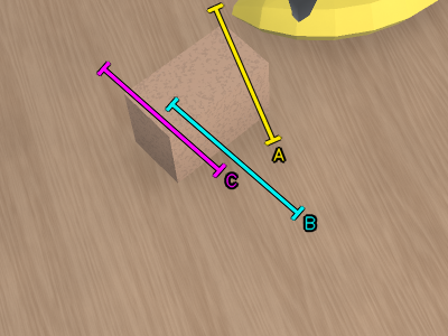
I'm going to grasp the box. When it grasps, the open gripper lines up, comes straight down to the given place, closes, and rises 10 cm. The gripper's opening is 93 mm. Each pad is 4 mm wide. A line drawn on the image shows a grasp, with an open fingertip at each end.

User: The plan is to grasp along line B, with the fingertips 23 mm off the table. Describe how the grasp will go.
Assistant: A finger hits the box on the way in.
